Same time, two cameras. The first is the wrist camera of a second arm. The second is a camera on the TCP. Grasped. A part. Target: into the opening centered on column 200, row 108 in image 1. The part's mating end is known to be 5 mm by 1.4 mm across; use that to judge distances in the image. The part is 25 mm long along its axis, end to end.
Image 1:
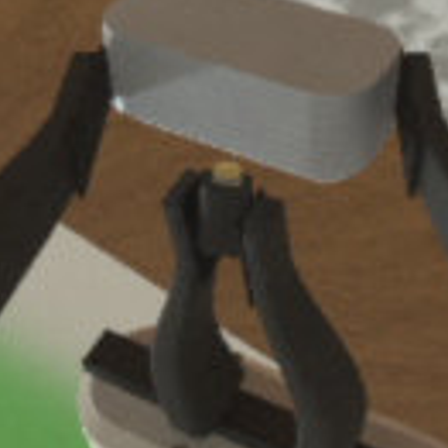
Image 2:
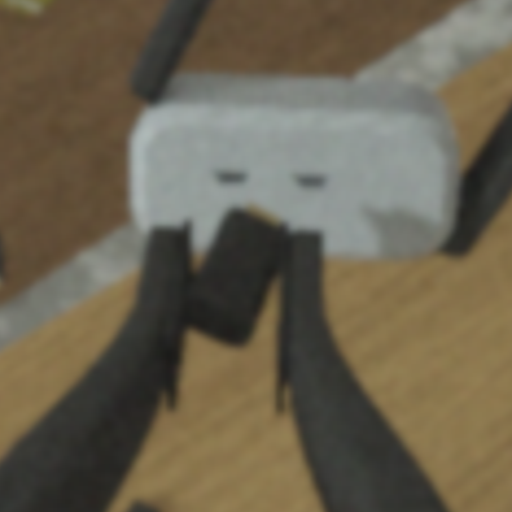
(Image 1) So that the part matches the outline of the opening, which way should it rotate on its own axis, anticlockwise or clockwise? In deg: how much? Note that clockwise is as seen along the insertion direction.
Hard to tell from this view: somewhere between 3° anticlockwise and 35° anticlockwise. A closer look or another angle would help.
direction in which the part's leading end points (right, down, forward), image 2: [0.21, -0.55, 0.81]
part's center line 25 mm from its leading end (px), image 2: (215, 323)
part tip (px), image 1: (228, 165)
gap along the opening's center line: 11.0 mm
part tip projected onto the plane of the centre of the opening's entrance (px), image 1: (227, 115)
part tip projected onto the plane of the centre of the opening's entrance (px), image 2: (267, 183)
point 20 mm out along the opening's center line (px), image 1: (204, 196)
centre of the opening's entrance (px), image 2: (232, 179)
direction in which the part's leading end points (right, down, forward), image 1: [0.09, -0.70, -0.71]

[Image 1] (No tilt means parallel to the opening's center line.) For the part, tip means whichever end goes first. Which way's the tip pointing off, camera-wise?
Toward the camera.

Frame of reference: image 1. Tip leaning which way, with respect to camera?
Toward the camera.
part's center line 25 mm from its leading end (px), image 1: (223, 244)
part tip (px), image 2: (263, 213)
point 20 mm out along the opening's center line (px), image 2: (219, 235)

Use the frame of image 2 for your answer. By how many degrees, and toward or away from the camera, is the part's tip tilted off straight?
11 degrees, toward the camera.

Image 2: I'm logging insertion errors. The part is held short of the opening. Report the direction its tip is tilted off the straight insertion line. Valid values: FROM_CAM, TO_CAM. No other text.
TO_CAM

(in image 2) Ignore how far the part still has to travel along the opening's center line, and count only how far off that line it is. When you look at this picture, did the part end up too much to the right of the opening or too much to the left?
right

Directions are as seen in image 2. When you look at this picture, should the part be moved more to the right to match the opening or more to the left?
left
